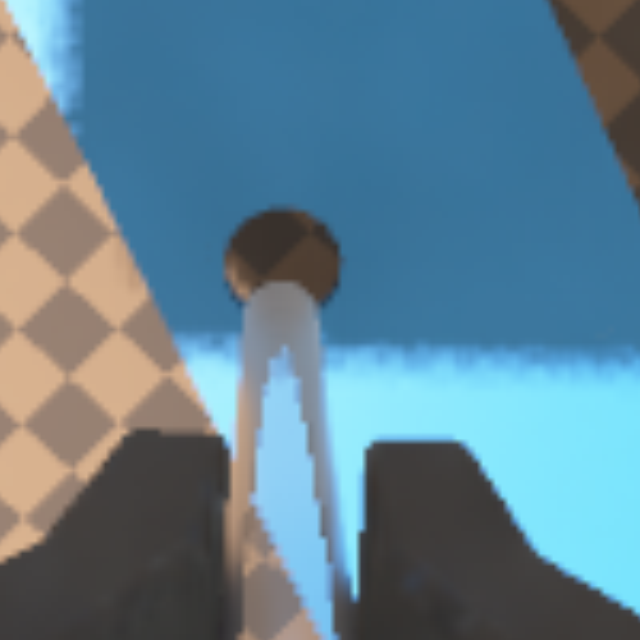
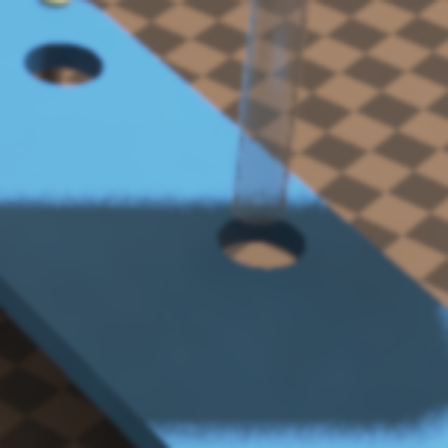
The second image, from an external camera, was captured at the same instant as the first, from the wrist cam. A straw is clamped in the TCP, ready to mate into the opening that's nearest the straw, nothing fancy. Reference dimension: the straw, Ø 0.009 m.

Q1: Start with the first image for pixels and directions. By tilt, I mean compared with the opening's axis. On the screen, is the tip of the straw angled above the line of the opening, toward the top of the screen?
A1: Yes
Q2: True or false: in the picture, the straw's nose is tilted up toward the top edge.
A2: True
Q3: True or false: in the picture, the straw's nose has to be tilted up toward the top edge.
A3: False
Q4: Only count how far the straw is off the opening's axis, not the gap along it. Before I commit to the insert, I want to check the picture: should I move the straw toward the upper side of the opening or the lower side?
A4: Move it toward the upper side in the picture.
